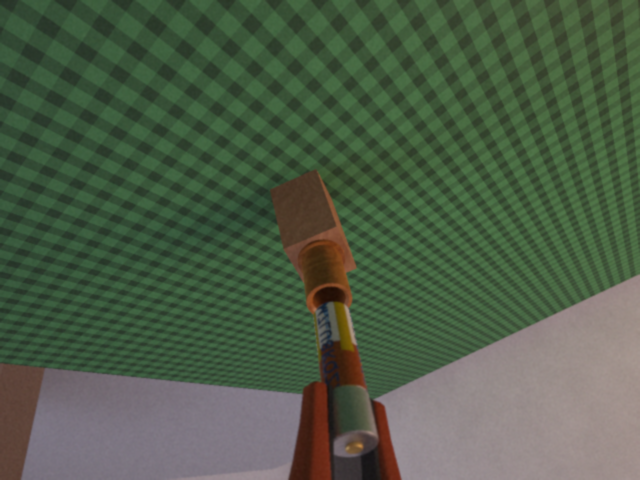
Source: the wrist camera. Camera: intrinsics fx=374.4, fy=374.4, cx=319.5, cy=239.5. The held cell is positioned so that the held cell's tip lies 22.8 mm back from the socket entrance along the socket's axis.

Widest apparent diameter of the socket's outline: 34 px
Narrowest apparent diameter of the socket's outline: 25 px
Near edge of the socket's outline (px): (327, 288)
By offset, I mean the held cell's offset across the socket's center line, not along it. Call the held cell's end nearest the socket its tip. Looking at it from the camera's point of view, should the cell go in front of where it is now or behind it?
behind
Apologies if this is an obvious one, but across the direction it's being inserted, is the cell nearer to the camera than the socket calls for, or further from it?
nearer
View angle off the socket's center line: 43°
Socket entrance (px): (329, 301)
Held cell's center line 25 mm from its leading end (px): (340, 369)
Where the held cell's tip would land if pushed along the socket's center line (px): (324, 277)
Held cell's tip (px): (331, 314)
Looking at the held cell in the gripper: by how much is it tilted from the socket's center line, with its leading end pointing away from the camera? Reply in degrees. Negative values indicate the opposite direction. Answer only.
-2
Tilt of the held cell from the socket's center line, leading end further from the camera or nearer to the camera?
Nearer
